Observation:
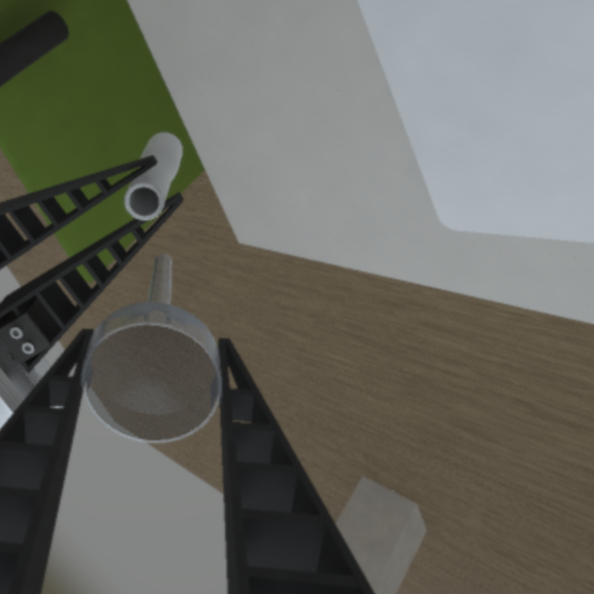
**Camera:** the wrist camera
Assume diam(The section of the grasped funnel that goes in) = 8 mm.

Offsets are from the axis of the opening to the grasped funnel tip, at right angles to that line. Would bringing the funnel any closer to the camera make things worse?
No
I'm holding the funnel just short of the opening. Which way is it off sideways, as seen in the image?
Right.
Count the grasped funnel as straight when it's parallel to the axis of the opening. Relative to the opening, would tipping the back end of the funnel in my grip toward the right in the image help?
No
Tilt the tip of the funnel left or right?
Right
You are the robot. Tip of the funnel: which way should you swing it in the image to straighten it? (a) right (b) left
a
